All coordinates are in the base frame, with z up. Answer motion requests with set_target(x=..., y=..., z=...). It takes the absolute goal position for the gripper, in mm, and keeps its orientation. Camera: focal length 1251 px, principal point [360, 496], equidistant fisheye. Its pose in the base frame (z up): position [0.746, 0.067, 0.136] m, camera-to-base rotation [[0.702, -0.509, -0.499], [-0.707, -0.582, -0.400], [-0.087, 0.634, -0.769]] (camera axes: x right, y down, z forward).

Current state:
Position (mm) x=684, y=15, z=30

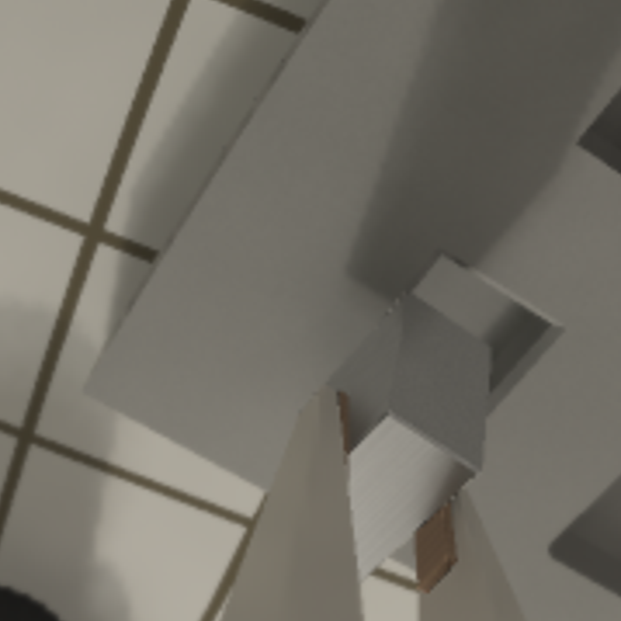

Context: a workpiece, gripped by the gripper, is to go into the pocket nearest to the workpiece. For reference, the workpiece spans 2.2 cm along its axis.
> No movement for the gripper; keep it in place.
set_target(x=684, y=15, z=30)
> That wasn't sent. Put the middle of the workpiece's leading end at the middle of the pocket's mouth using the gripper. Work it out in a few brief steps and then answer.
Now at x=684, y=15, z=30
Move by x=1, y=-6, z=-7
x: 684 + 1 = 685
y: 15 - 6 = 9
z: 30 - 7 = 23
Final answer: set_target(x=685, y=9, z=23)
